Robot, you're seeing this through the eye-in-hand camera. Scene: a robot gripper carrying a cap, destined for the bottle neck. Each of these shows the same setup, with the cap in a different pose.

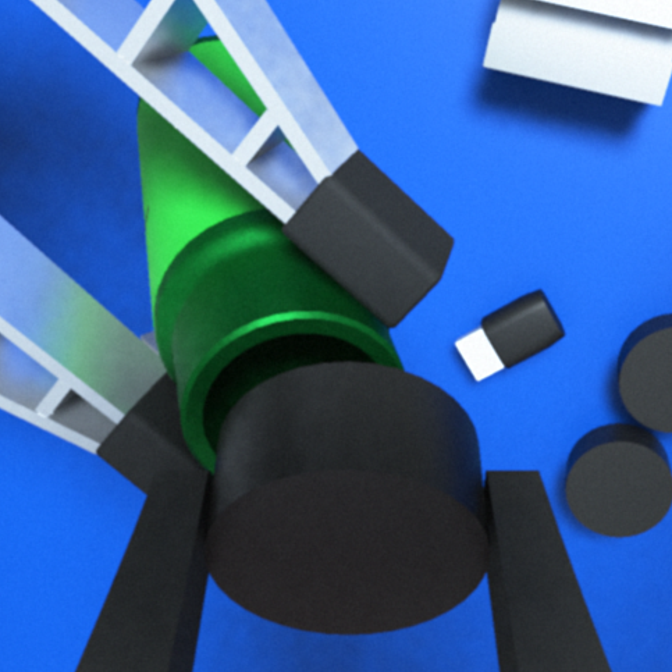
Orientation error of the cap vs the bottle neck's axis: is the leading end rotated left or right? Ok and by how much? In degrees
13° right

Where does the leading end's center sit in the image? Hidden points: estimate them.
(348, 455)

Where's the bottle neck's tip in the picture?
(297, 413)

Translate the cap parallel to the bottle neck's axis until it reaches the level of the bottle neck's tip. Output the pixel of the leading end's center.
(340, 427)

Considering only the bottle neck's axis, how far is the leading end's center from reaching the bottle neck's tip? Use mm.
6 mm

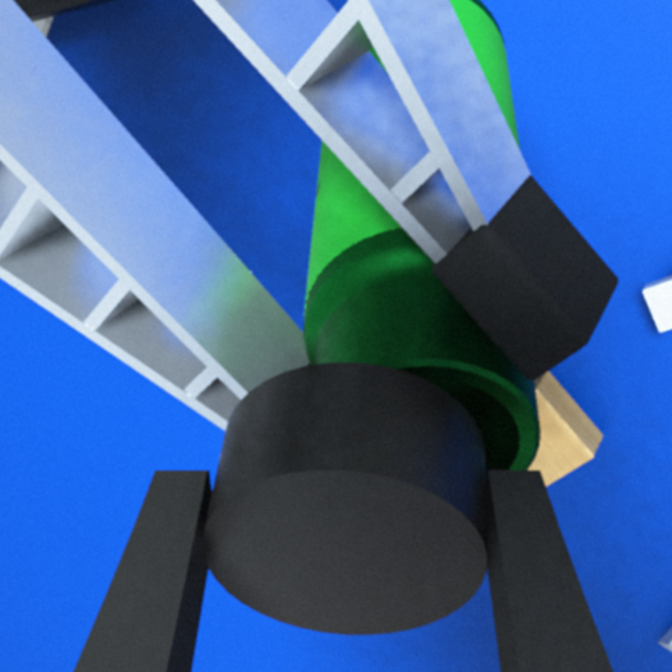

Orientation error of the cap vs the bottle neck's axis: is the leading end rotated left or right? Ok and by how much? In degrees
2° right

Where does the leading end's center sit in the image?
(354, 455)

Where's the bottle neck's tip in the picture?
(424, 445)

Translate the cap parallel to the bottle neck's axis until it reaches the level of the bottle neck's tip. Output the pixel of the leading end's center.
(354, 441)

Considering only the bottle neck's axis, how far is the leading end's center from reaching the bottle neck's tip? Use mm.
2 mm

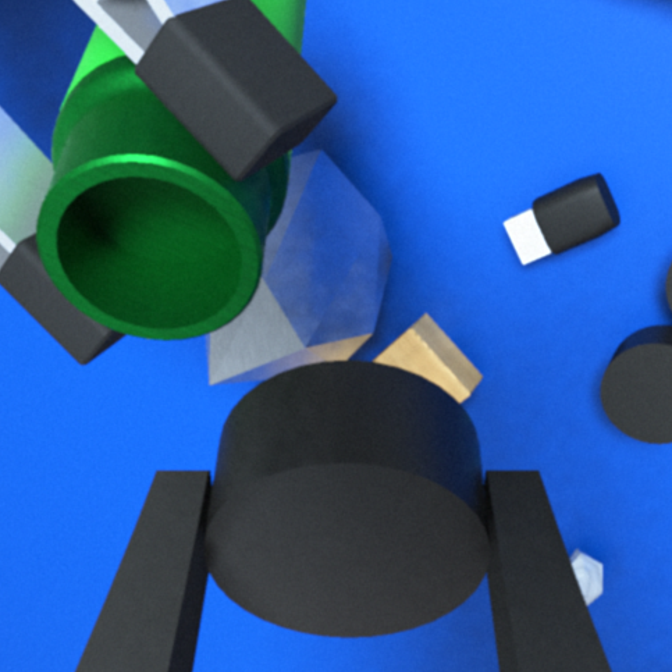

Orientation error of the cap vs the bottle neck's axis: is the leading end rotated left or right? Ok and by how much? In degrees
1° right

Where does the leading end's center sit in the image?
(349, 456)

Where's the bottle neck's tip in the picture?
(150, 258)

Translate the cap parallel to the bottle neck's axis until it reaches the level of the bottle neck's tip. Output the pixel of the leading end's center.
(351, 340)

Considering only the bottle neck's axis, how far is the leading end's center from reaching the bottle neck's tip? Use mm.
24 mm

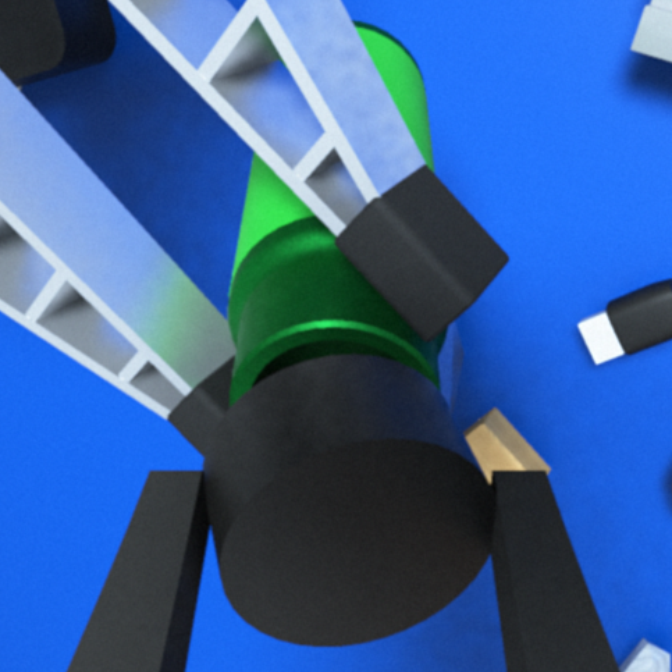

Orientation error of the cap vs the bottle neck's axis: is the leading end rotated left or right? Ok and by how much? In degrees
14° left

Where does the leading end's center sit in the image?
(331, 462)

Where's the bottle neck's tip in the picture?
(335, 409)

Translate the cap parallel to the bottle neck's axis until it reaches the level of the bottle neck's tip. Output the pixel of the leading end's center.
(334, 393)

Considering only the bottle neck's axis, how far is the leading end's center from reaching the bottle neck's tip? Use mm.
14 mm

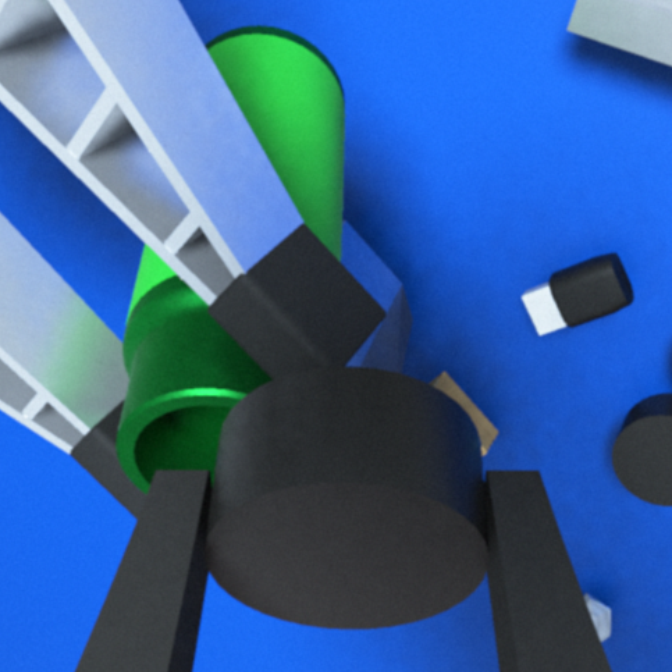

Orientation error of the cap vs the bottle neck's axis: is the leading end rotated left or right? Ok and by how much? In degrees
0°

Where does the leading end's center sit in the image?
(350, 452)

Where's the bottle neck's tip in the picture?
(217, 461)

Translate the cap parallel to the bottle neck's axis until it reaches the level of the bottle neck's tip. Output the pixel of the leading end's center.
(351, 386)

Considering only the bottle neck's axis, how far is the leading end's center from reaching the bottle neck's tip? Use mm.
12 mm

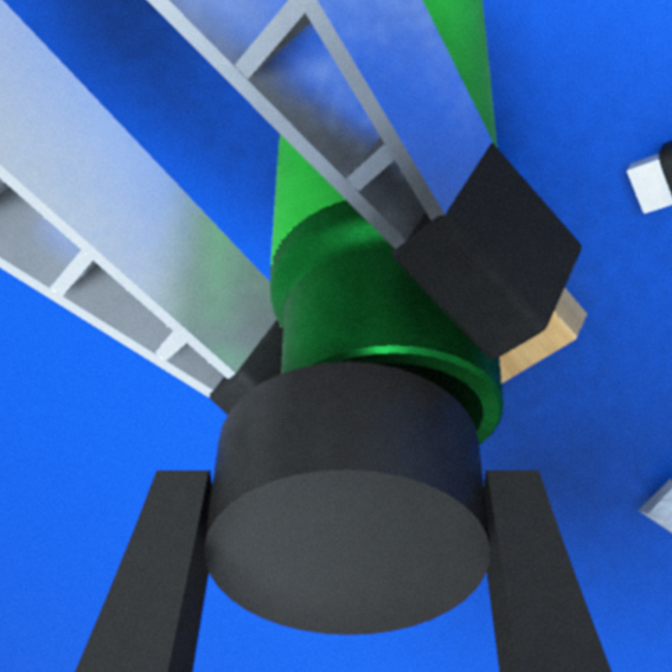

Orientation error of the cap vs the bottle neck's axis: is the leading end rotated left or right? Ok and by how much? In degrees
0°

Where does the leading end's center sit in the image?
(348, 455)

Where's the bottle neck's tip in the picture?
(391, 417)

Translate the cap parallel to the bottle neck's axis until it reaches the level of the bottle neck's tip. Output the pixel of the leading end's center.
(349, 410)

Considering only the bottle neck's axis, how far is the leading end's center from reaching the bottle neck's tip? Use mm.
7 mm

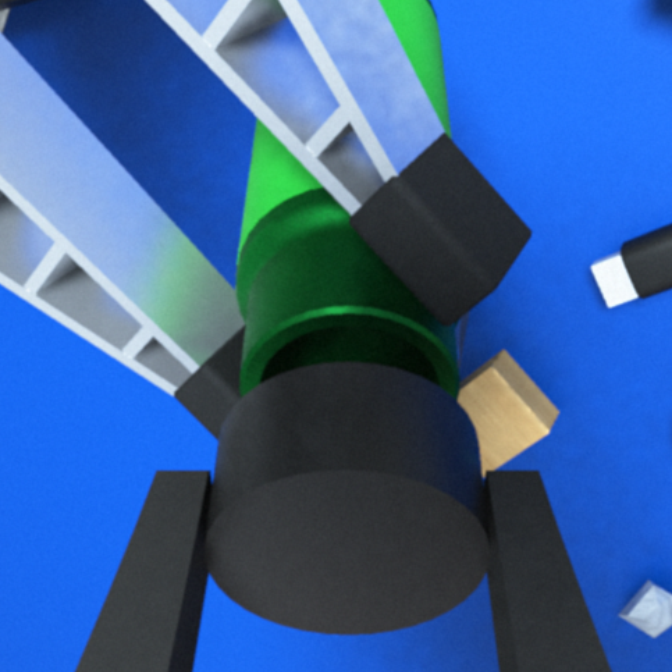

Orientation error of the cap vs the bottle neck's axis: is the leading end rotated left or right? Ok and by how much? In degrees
0°

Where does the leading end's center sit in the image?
(348, 455)

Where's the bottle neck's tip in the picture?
(349, 394)

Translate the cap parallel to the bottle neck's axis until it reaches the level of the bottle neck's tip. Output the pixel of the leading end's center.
(349, 394)

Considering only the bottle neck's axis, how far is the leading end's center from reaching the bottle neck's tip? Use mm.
11 mm

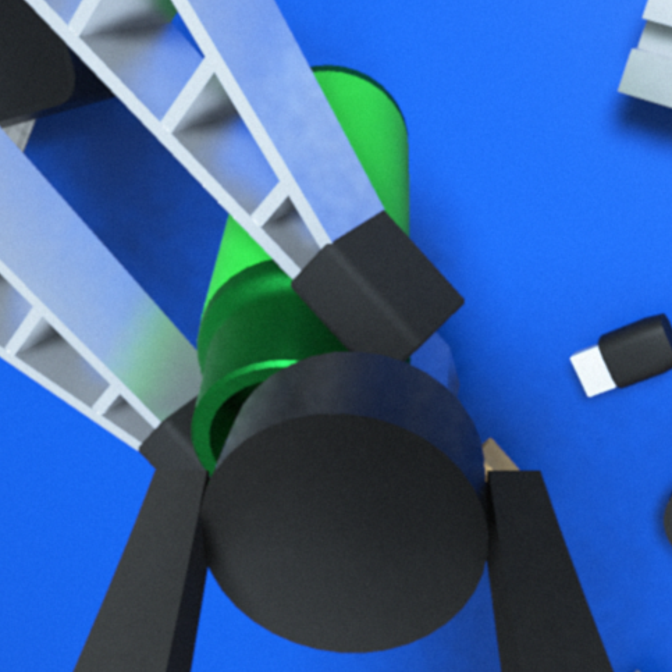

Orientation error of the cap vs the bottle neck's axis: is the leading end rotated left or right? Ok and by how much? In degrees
4° right

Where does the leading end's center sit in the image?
(355, 468)

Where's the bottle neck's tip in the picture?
(293, 444)

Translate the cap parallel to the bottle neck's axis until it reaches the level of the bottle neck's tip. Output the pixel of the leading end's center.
(359, 401)

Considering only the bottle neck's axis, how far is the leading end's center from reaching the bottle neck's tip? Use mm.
14 mm
